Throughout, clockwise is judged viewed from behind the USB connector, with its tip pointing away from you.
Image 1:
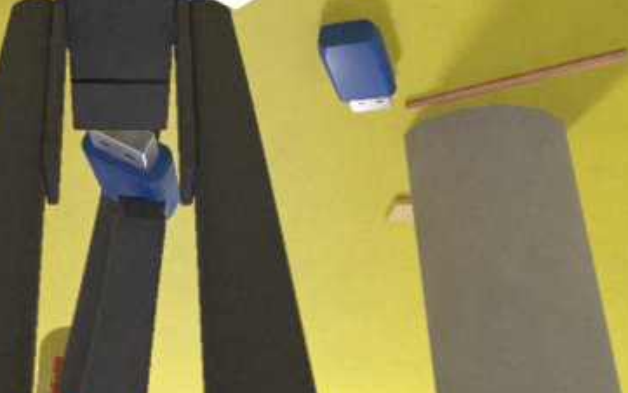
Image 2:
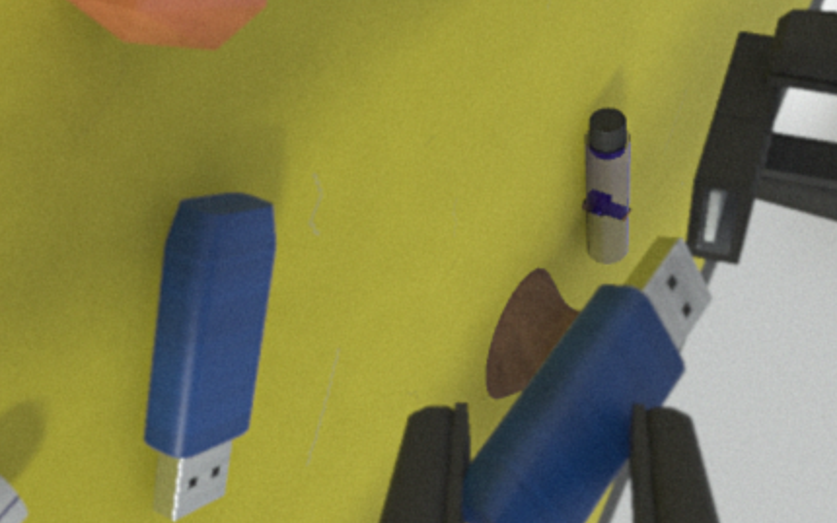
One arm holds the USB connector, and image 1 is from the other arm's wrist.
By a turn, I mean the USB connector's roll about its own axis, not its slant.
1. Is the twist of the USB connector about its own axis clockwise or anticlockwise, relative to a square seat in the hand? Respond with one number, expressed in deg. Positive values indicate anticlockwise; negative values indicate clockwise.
33
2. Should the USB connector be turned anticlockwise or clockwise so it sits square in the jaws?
clockwise
